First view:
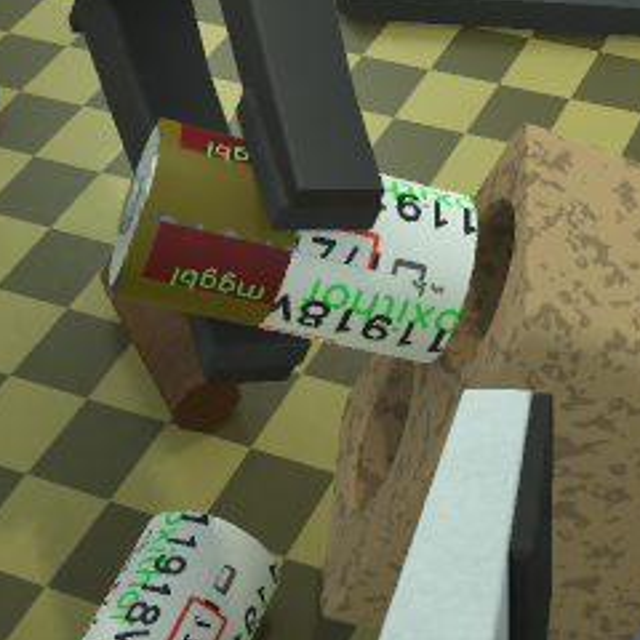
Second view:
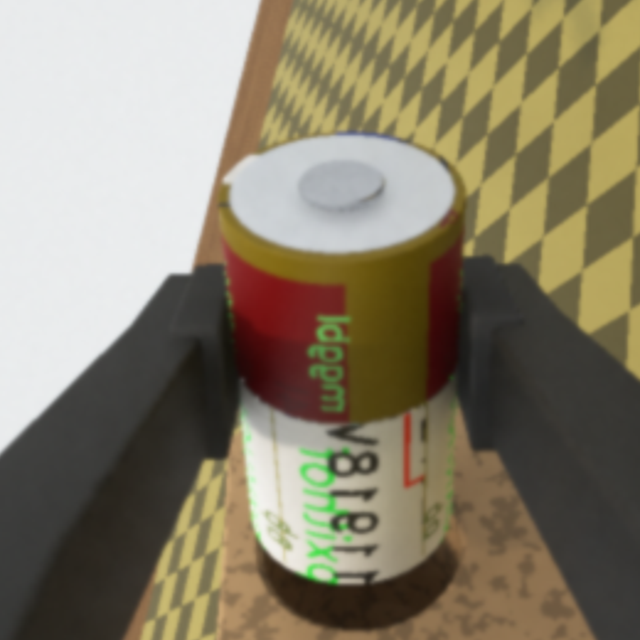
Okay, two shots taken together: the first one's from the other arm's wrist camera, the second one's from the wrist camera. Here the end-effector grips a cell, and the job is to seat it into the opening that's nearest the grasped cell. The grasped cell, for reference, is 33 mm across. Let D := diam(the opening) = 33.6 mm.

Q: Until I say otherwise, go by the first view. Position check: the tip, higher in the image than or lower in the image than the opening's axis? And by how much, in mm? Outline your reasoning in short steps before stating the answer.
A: Tip at (446, 278), opening at (476, 284)
Gap along the axis ≈ 6.7 mm
Pushed straight in, it lands at (478, 288)
Its miss has a component of 3.2 px down in the image
Scale that way ≈ 5.17 px/mm
Offset = 3.2 / 5.17 = 0.6 mm
So: Lower, 0.6 mm

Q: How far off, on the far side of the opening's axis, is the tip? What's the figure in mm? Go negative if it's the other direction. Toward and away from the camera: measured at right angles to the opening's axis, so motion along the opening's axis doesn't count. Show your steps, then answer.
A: The first view: tip at (446, 278), opening at (476, 284)
The second view: tip at (351, 506), opening at (361, 541)
Let g be the gap along the axis, d the offset away from the first view's camera, and s the offset downward in the first view
s ≈ 0.6 mm
In the first view it looks 5.8 mm out along the axis: 0.96 g + 0.29 d = 5.8
In the second view it looks 5.8 mm out along the axis: 0.62 g - 0.58 d + 0.52 s = 5.8
Solving: g = 6.7 mm, d = -2.3 mm
So: -2.3

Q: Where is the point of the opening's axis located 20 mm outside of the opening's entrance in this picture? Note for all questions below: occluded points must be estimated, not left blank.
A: (382, 254)

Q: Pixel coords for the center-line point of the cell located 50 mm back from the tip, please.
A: (193, 219)

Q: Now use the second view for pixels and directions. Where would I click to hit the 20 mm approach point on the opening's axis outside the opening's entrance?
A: (353, 461)

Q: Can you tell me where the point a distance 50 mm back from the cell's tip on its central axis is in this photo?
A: (343, 257)

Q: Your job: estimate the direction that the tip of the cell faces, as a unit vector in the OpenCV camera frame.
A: [0.02, 0.79, 0.62]

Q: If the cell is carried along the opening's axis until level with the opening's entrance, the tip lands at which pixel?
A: (354, 532)
